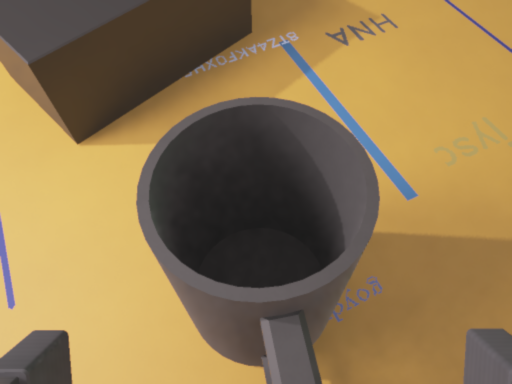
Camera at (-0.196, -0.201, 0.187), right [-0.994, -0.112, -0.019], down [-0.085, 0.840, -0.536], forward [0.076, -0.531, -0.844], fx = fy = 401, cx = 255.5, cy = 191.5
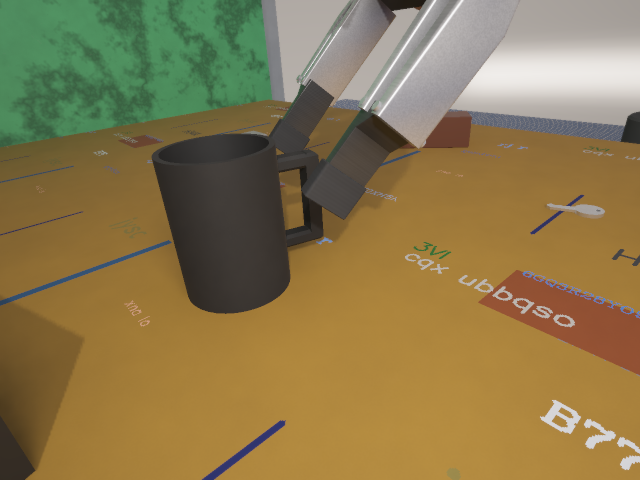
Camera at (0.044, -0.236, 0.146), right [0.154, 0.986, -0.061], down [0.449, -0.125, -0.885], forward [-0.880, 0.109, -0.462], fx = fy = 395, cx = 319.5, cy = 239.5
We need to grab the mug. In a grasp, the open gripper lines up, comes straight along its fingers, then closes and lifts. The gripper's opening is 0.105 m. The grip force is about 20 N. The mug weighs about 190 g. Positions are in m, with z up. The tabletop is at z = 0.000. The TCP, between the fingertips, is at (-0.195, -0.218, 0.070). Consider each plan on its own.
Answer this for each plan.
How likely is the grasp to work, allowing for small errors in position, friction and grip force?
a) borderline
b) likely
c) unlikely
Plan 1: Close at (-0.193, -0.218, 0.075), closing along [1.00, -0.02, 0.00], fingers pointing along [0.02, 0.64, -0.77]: a
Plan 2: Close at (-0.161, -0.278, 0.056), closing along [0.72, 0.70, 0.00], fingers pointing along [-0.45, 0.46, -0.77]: c
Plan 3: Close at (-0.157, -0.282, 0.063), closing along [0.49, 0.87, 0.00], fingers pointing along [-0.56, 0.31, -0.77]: c
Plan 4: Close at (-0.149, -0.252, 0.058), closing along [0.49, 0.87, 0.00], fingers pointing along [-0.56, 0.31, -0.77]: c
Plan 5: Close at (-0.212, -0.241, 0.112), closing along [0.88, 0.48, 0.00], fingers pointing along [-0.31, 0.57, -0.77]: c
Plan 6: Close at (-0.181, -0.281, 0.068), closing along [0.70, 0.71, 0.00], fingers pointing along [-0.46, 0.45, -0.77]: b
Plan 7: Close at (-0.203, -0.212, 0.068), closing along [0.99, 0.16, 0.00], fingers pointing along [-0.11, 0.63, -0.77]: c
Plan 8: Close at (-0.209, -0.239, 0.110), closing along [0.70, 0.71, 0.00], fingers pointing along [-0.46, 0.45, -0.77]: c
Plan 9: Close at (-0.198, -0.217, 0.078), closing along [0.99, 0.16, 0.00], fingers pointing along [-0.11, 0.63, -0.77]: c
